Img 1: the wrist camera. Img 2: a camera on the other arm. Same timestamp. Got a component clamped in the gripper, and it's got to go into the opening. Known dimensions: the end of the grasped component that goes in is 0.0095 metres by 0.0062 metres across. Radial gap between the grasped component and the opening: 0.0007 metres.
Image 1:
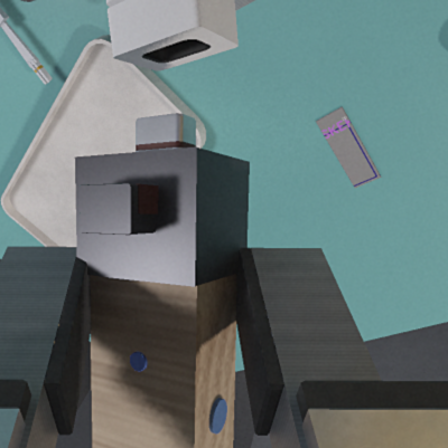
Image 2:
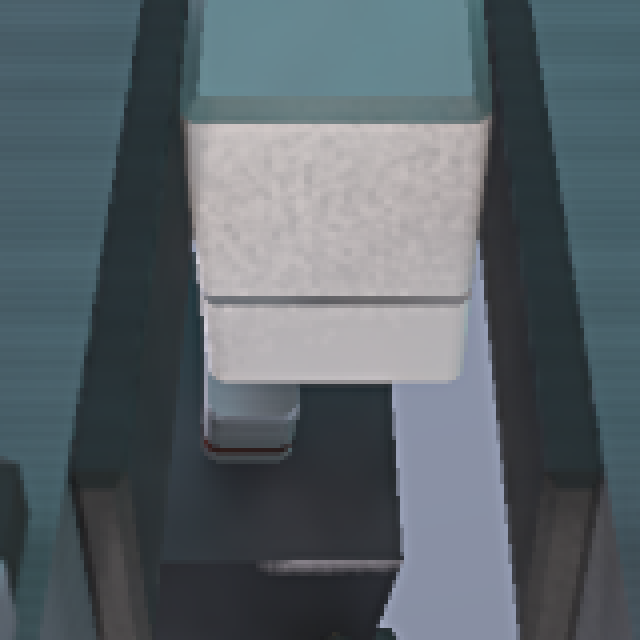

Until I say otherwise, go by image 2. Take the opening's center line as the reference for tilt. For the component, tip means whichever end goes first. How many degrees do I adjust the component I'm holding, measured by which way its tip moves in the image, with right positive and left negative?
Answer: -5°
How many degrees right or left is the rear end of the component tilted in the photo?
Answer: 5° left.
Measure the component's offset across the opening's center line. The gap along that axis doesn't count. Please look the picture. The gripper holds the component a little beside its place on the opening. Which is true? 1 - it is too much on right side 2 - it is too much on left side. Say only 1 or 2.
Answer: 2
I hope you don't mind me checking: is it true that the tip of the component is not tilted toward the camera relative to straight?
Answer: No
